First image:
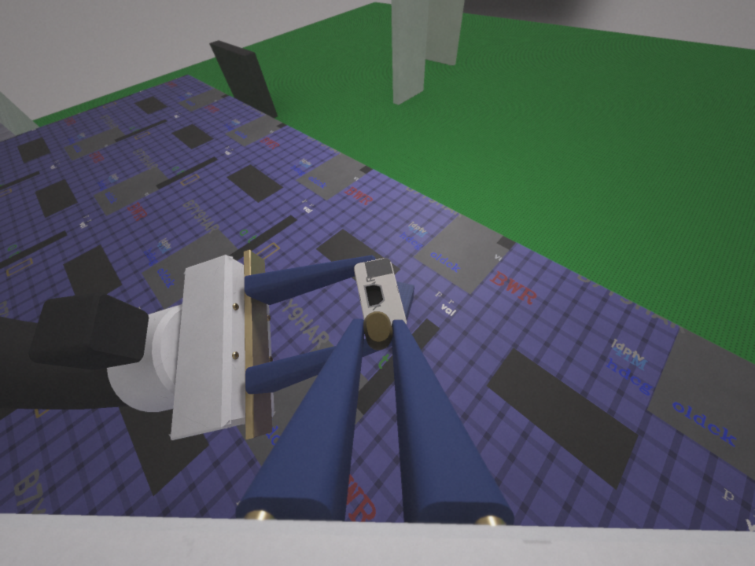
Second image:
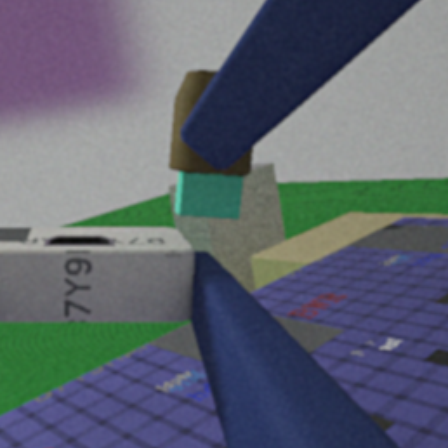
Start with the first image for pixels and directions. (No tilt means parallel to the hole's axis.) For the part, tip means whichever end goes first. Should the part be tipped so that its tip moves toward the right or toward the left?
Its tip should move toward the right.

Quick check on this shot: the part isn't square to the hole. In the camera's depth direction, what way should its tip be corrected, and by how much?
Toward the camera, 4°

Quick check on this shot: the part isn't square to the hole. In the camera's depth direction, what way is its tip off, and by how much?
Away from the camera, 4°

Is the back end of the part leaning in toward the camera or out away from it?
toward

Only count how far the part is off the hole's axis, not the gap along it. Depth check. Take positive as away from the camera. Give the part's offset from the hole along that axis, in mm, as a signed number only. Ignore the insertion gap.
-28
